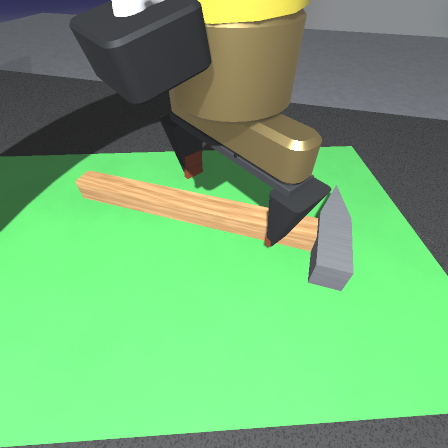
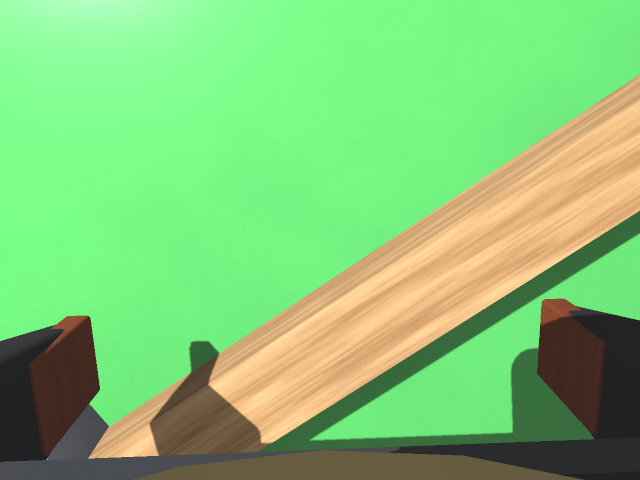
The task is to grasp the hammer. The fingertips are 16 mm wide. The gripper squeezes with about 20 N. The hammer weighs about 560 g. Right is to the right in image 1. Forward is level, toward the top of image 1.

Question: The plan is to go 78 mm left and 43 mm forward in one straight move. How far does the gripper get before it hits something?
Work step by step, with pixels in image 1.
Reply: Path of the gripper's tip: (229, 202) to (150, 173)
Height above the table: 39 mm to 39 mm
Nothing is in the way.
Answer: All the way
